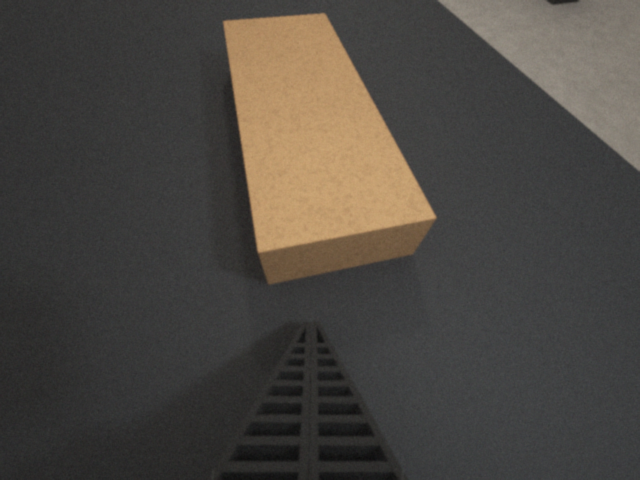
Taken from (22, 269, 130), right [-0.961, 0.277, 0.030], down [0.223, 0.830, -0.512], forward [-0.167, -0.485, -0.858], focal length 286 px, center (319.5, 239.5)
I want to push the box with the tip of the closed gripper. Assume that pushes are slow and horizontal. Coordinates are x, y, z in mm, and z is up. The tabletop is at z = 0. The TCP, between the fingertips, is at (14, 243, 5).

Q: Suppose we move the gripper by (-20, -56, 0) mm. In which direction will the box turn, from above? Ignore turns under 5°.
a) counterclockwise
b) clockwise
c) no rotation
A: c

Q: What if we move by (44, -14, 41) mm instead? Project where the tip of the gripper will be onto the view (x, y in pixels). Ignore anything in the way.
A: (159, 298)

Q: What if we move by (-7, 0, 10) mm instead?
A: (329, 323)
